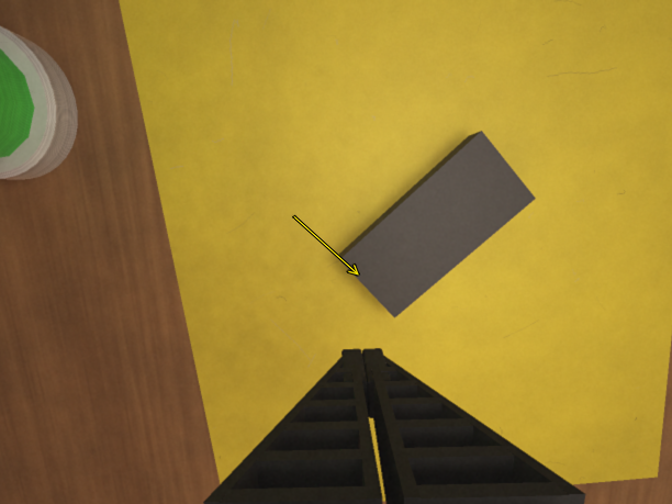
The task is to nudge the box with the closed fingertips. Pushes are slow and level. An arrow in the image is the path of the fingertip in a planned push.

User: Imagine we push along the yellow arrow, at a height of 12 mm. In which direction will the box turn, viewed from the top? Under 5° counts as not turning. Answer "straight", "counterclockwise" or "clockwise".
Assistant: counterclockwise
